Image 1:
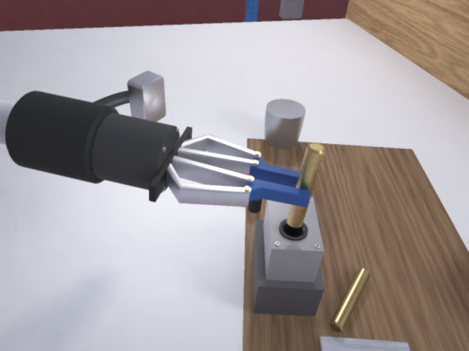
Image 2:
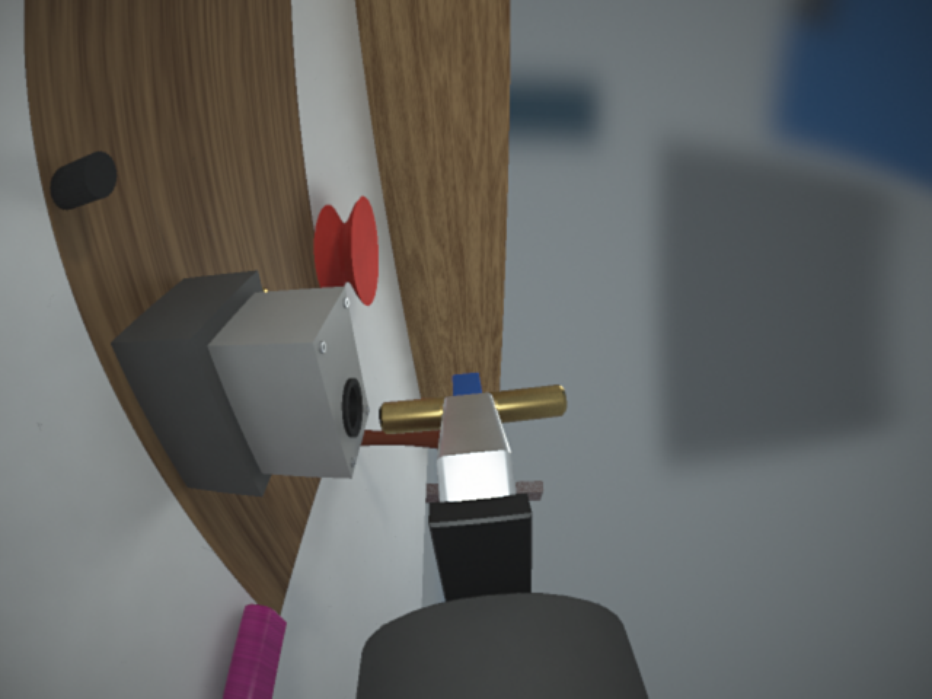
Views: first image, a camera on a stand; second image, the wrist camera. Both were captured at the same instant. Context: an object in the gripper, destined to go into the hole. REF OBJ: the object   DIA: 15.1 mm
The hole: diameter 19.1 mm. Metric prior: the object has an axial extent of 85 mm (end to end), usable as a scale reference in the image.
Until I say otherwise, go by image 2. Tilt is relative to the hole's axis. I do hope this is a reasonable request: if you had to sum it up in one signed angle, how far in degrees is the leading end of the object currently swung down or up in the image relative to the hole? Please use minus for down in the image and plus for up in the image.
-5°
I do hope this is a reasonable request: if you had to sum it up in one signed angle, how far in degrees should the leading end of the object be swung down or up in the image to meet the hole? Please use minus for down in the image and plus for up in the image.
+5°
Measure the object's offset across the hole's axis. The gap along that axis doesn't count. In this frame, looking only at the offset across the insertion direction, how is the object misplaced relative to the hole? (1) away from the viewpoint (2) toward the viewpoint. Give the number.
1
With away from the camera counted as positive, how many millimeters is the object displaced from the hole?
2.0 mm
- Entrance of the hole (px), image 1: (293, 228)
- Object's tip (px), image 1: (294, 223)
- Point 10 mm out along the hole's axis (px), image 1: (295, 221)
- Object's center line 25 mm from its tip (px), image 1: (300, 203)
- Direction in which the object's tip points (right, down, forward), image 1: [-0.12, 0.80, 0.59]
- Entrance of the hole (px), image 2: (355, 407)
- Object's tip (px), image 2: (381, 418)
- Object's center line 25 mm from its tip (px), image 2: (434, 413)
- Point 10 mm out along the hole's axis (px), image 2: (376, 407)
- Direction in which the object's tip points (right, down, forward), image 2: [-0.99, 0.10, -0.01]
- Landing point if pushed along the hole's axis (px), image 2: (356, 418)
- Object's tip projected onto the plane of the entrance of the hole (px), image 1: (292, 232)
